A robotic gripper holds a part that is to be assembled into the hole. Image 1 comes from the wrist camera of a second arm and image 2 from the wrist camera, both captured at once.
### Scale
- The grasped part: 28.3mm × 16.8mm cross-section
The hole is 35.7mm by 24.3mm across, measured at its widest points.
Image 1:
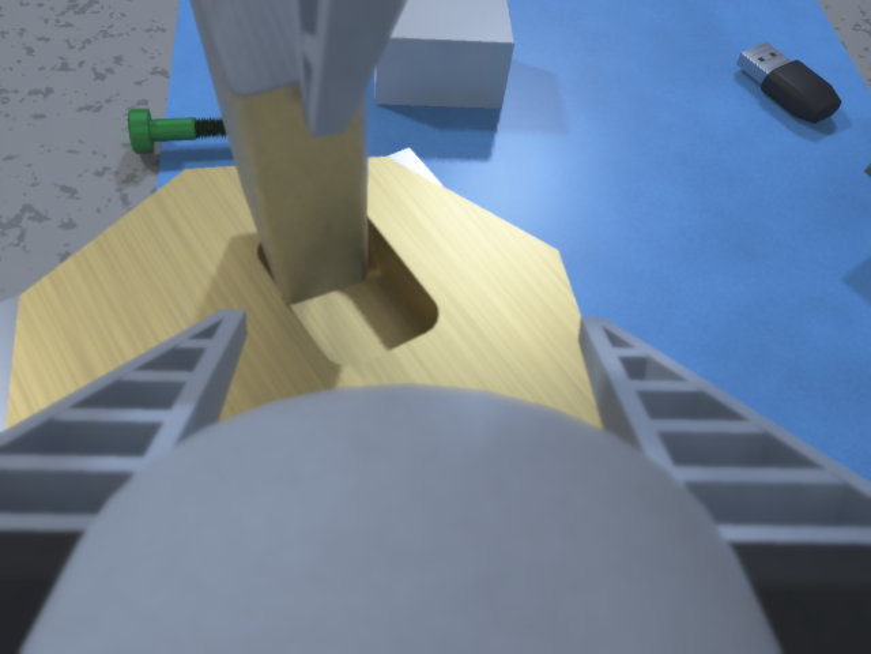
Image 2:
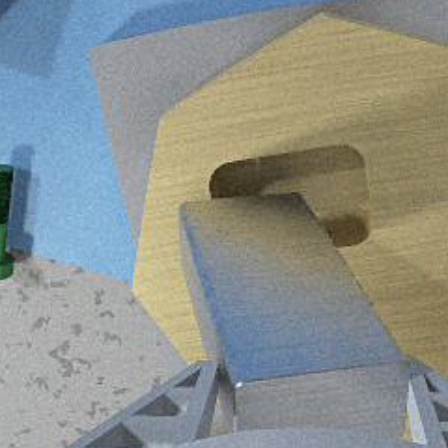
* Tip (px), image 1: [303, 229]
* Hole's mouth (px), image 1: [346, 280]
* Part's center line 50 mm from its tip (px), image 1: [279, 71]
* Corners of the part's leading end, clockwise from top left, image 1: [238, 179], [321, 154], [370, 280], [284, 308]
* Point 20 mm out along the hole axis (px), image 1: [348, 207]
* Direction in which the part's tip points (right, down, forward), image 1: [-0.07, 0.32, 0.95]
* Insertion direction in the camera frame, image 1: [-0.09, 0.58, 0.81]
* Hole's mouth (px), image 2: [291, 204]
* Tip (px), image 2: [241, 230]
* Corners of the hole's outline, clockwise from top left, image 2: [204, 166], [362, 141], [376, 242], [225, 265]
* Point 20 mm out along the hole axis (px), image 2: [289, 231]
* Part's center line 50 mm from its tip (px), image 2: [296, 352]
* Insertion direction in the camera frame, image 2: [-0.02, -0.49, 0.87]
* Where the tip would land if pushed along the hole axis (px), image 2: [243, 224]
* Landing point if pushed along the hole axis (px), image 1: [304, 245]
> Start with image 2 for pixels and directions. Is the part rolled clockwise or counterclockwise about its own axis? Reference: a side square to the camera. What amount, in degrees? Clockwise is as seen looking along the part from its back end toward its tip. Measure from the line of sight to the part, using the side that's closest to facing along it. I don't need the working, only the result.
Clockwise, 21.1 degrees
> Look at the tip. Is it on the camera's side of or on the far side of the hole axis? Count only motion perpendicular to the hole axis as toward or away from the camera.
Far side
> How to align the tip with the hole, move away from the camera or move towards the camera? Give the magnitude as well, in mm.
Towards, 7 mm
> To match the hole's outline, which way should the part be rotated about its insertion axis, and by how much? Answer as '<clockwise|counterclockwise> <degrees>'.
counterclockwise 10.4
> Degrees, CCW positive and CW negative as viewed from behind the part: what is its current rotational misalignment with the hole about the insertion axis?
-10.4°
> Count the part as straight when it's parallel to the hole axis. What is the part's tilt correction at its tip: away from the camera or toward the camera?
The tip needs 4.4° away from the camera.
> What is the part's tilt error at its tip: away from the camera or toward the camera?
The tip is off by 4.4° toward the camera.
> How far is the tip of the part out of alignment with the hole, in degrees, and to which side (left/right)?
16.6 degrees, left
